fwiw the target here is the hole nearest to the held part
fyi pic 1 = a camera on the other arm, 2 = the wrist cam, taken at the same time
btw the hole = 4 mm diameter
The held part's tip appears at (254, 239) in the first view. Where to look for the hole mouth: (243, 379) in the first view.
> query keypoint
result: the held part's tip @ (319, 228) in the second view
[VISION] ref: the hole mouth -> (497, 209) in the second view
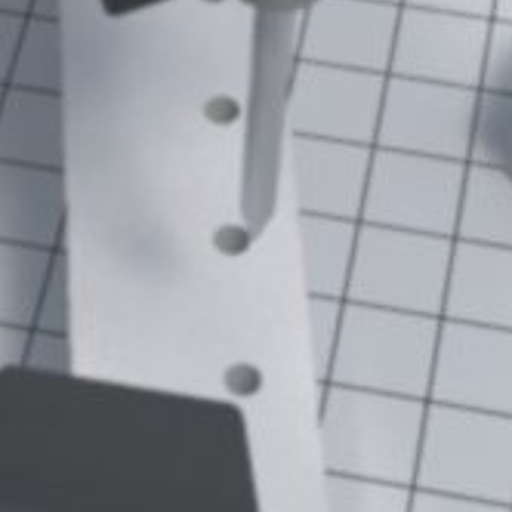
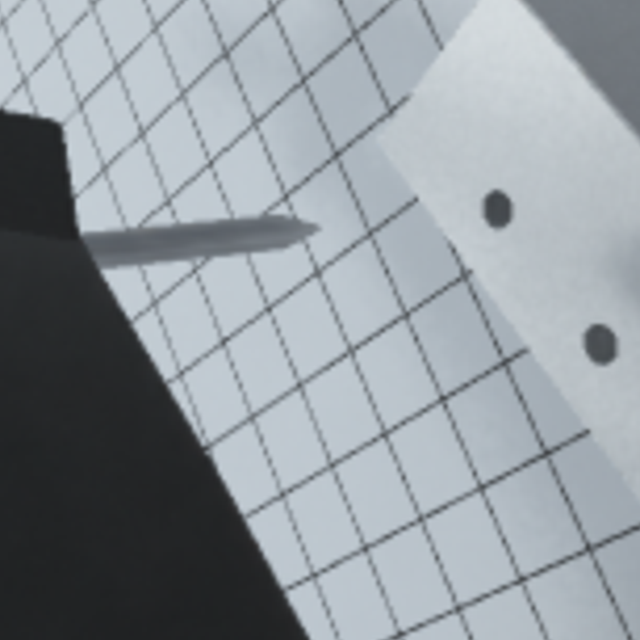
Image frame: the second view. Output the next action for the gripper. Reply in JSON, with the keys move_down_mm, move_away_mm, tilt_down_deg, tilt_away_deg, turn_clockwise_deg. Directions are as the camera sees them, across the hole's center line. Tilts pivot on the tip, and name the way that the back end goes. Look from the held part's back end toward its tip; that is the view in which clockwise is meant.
{"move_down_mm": 0.0, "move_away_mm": 0.1, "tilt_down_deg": 0, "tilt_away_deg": 0, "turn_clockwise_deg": 0}
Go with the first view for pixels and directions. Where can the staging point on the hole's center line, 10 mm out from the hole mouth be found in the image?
(247, 325)
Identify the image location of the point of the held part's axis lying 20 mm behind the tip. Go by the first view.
(267, 99)
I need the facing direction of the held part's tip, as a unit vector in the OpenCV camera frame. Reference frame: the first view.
[0.01, 0.50, 0.86]
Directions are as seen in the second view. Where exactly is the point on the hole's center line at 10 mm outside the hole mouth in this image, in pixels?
(426, 217)
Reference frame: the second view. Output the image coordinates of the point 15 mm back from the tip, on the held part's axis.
(194, 240)
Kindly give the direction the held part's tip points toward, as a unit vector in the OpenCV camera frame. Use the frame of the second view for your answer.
[0.85, -0.05, 0.52]
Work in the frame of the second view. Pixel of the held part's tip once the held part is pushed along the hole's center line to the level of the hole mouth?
(498, 209)
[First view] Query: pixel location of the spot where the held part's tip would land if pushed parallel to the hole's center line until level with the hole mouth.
(242, 379)
